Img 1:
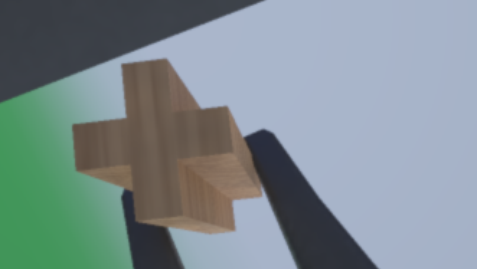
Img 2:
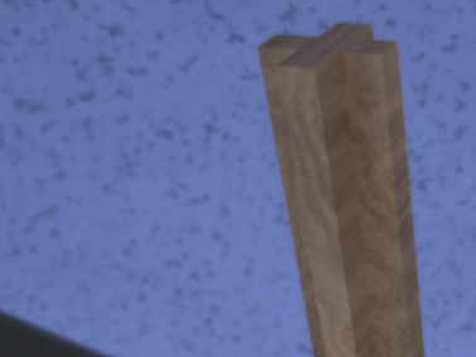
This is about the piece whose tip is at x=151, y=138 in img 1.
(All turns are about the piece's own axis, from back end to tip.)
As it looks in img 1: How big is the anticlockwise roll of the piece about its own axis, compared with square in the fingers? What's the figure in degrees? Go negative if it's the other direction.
-16.6
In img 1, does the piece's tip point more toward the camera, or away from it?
Toward
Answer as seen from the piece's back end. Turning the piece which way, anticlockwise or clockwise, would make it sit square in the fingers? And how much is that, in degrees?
Clockwise, 16.6 degrees
